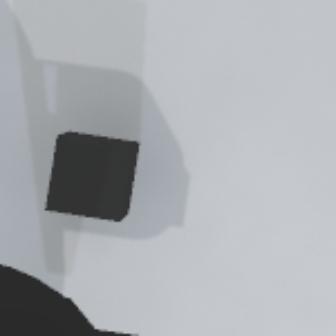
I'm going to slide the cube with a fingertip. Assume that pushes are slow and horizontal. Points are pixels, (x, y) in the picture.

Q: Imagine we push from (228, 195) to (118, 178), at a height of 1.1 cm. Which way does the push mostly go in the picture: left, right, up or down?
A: left

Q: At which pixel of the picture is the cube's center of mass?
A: (93, 175)

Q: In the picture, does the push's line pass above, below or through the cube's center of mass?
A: Through it

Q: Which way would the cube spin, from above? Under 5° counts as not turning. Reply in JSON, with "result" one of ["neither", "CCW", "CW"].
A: {"result": "neither"}
